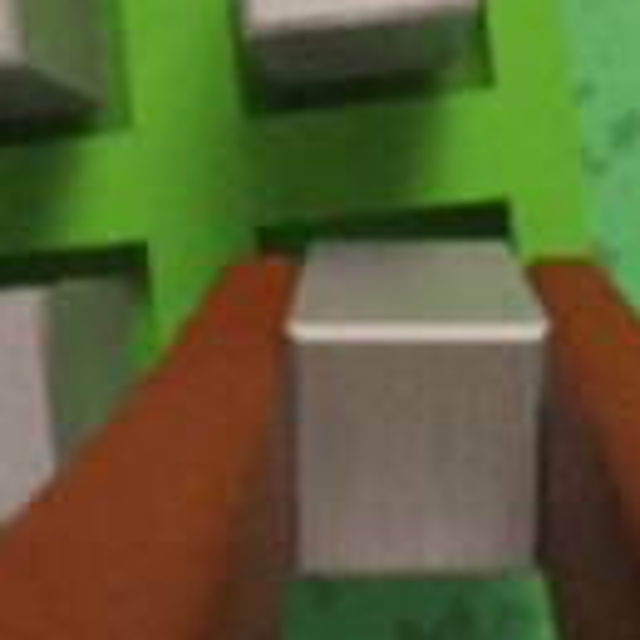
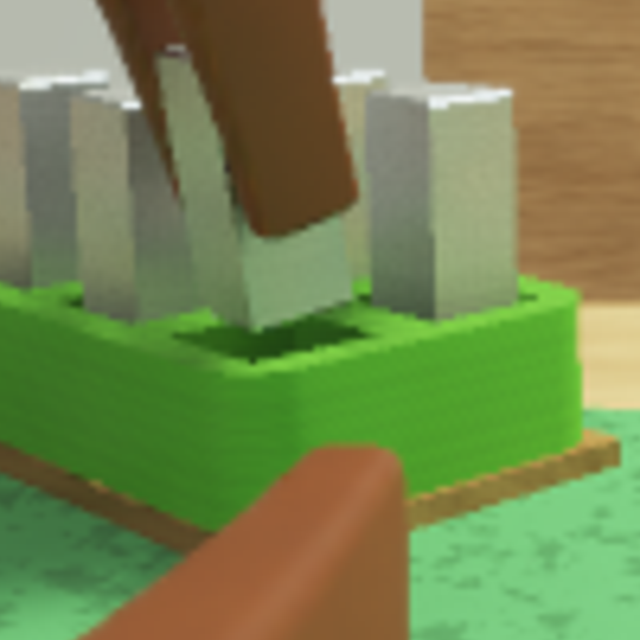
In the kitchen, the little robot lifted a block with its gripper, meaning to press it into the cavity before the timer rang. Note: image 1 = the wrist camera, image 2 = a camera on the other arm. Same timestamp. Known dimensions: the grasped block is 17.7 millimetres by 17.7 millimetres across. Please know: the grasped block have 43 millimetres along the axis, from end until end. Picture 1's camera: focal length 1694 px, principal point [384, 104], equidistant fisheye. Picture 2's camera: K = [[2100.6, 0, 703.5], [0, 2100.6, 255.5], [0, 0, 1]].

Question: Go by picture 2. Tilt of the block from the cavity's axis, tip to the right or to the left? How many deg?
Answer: right, 7 degrees
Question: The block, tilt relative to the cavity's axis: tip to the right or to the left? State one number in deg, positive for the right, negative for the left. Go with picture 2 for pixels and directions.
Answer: 7
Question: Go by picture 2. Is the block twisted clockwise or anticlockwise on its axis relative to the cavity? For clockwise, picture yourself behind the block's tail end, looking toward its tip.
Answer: clockwise
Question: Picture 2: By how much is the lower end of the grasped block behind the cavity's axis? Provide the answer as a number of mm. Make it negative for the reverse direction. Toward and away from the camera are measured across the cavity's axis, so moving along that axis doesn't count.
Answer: -0.6
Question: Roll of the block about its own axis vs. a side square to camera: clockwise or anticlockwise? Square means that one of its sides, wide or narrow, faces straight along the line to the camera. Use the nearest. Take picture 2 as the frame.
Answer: anticlockwise
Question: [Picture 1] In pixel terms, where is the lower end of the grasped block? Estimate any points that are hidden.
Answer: [408, 335]
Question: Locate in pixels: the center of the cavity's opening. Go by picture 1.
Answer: [397, 339]
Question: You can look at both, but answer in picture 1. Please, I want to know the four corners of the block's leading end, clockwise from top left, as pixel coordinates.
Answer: [321, 249], [496, 249], [494, 419], [322, 419]
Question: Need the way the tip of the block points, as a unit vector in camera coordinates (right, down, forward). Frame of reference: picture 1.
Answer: [0.00, -0.05, 1.00]
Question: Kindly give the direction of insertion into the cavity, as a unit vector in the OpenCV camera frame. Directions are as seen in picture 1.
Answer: [0.00, 0.08, 1.00]
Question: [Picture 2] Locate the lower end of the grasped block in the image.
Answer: [278, 309]
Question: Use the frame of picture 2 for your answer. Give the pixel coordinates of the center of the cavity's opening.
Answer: [273, 335]
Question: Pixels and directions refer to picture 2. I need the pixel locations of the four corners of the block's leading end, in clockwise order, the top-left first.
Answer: [210, 314], [298, 287], [347, 304], [256, 333]
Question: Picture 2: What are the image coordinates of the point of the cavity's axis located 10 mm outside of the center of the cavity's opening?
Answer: [270, 274]
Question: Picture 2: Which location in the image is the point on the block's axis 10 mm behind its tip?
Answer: [268, 249]
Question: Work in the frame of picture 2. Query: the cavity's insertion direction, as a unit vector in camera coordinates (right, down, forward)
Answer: [0.00, 0.98, 0.22]
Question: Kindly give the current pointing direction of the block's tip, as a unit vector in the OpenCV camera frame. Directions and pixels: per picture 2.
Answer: [0.11, 0.95, 0.29]
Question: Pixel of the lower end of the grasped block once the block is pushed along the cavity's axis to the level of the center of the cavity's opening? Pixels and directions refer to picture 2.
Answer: [279, 336]
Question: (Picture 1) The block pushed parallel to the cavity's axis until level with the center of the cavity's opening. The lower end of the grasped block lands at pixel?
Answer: [407, 333]
